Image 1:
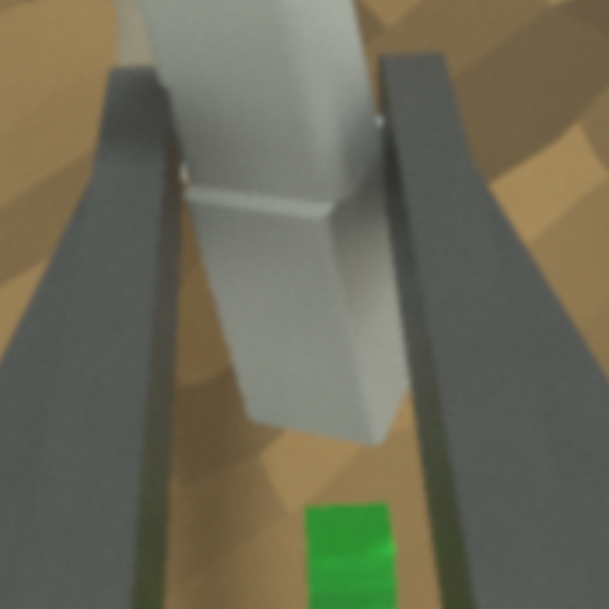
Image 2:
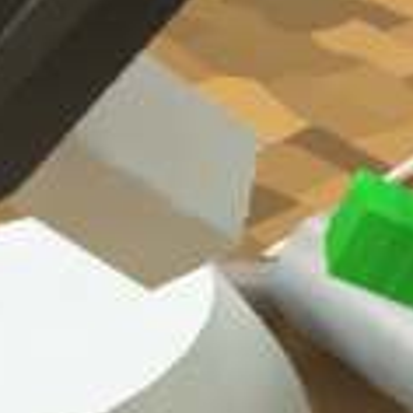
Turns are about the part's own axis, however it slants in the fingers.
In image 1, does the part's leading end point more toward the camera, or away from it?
Away
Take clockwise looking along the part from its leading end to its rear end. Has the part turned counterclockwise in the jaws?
Yes
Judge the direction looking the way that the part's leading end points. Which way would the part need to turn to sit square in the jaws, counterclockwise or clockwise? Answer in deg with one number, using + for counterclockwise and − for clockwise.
26
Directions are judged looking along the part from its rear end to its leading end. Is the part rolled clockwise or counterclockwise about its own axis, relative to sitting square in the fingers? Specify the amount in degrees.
26 degrees clockwise
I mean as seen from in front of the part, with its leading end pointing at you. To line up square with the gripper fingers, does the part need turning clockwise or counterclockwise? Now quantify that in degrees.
26 degrees clockwise
